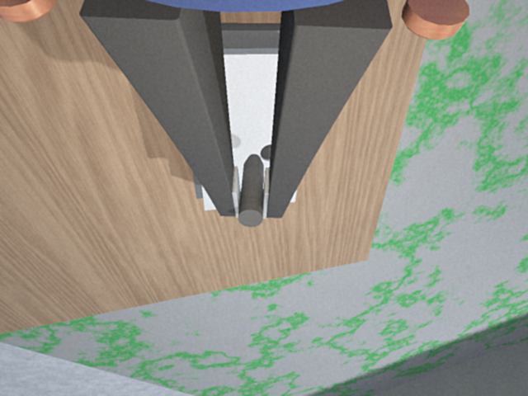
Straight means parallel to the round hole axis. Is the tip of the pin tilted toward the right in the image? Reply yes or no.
yes
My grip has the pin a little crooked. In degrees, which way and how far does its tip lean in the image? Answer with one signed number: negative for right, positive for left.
-11°
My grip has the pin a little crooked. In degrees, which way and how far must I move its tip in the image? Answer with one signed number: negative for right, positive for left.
11°
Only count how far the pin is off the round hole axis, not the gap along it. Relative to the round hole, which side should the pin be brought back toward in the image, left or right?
Right
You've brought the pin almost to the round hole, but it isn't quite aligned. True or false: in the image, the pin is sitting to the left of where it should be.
True
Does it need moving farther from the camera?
Yes.
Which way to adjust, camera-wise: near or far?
Far.
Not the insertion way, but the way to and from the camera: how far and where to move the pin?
5.0 mm farther from the camera
